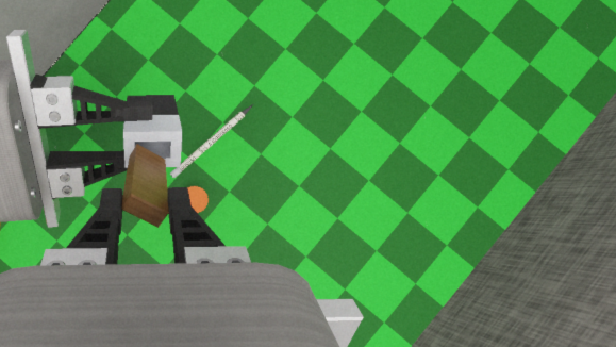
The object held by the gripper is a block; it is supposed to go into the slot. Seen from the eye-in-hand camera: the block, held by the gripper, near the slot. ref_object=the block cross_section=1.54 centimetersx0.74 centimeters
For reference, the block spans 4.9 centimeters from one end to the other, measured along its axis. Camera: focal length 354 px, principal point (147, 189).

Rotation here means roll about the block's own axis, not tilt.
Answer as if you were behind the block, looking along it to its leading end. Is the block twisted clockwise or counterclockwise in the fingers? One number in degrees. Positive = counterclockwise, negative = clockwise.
-31
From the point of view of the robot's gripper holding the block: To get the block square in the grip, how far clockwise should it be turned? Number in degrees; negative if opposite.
-31
